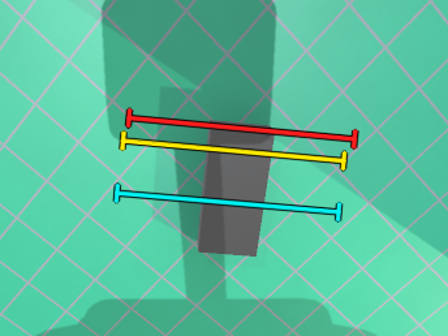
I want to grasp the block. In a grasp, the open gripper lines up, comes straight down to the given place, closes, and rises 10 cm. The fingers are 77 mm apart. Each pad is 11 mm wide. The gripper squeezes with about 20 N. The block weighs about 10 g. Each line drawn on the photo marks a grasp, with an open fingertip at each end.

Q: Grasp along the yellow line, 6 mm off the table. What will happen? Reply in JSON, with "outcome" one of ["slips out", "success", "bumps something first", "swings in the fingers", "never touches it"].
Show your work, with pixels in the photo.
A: Open fingertips: (123, 140) and (343, 160)
Way in: clear.
The fingers overlap it by 6 mm from their tips.
Width at the pads: 20 mm
Once gripped, the pads press on it head-on.
Weight: about 10 g
Center of mass: (233, 190), 14 mm horizontally from the middle of where it's gripped
The pads can hold that.
Answer: {"outcome": "success"}
